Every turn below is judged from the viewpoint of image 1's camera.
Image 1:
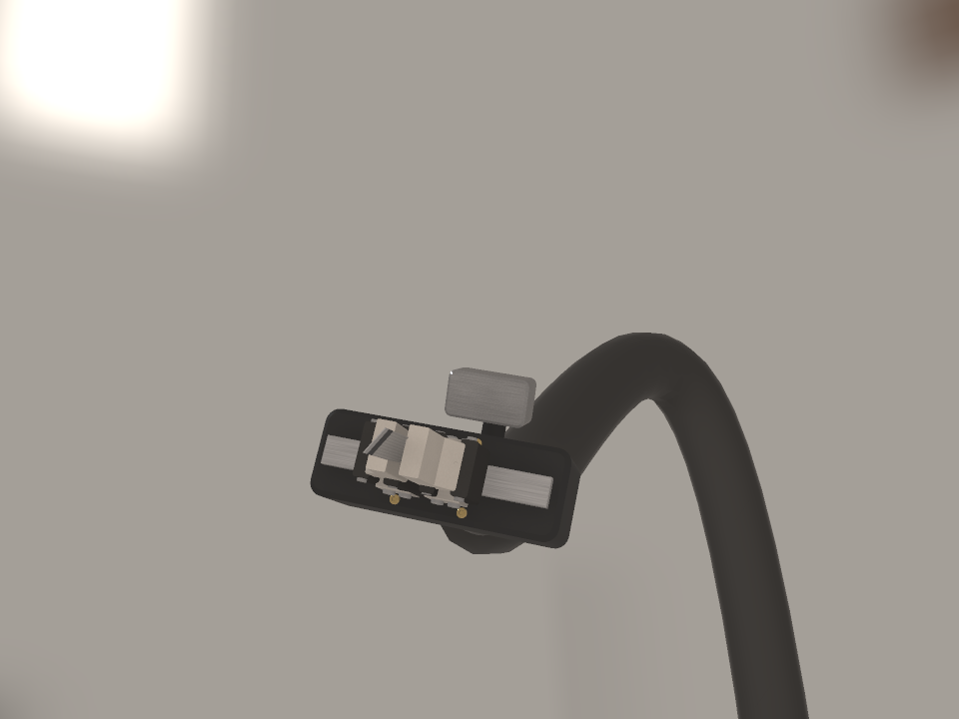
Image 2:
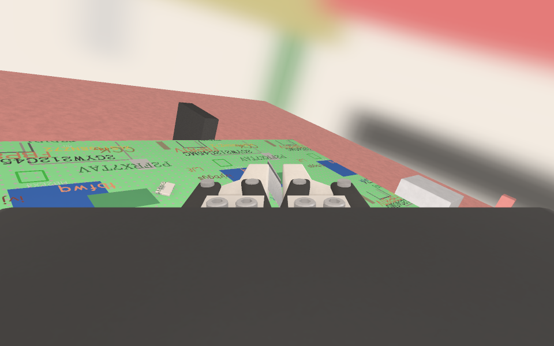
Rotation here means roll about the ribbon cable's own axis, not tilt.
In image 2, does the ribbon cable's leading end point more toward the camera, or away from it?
away
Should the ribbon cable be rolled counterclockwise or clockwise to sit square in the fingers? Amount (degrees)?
31 deg counterclockwise
